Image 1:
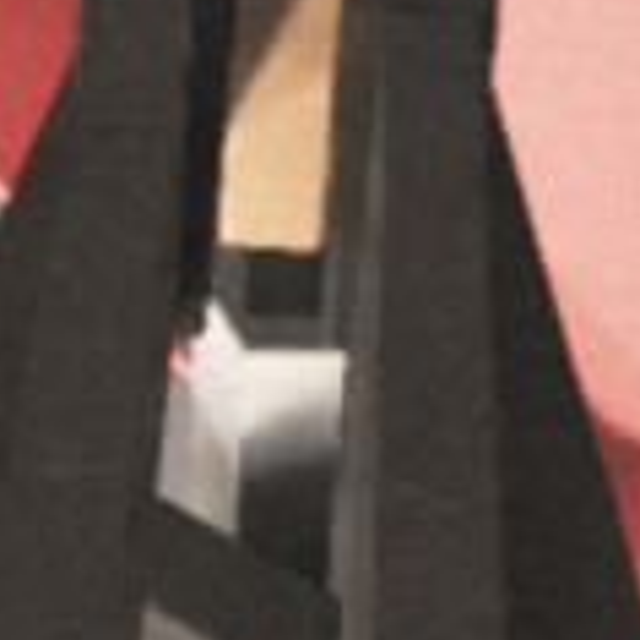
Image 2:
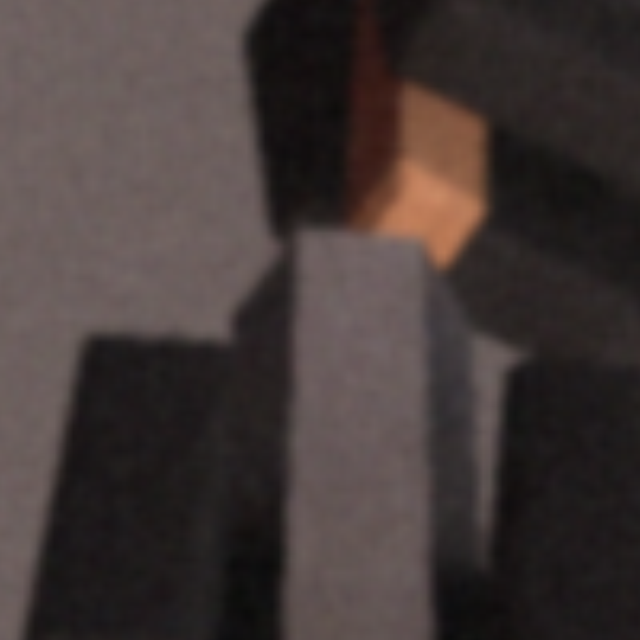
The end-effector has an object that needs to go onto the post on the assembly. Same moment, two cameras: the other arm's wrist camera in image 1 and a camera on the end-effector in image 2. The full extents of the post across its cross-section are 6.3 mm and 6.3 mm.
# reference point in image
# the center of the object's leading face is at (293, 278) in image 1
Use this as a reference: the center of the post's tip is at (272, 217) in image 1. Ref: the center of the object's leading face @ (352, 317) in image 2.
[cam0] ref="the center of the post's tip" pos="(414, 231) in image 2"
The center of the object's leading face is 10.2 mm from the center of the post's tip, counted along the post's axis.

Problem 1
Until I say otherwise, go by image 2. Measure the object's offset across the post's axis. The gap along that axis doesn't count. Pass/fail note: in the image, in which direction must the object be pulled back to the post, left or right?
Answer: Right
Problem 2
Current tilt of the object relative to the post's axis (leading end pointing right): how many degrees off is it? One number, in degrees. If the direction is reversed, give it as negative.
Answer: -1
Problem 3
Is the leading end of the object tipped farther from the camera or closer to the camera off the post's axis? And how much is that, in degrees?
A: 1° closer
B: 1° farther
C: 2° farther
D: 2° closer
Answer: D
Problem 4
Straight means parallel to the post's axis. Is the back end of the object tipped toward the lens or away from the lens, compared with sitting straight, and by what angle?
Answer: Away from the lens, 2°
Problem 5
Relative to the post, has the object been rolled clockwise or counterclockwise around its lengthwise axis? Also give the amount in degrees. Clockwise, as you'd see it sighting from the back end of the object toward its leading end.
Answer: 3° clockwise
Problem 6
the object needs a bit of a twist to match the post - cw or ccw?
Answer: ccw
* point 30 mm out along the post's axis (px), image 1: (253, 477)
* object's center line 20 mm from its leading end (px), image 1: (285, 454)
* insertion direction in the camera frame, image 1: [0.06, -0.74, -0.67]
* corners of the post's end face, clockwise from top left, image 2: (400, 178), (474, 219), (428, 282), (354, 242)
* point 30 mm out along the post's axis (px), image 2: (409, 520)
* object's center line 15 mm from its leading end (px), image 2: (351, 475)
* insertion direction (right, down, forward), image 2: [0.01, -0.56, 0.83]
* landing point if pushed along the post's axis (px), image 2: (357, 228)
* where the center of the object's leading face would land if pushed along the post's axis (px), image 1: (301, 183)
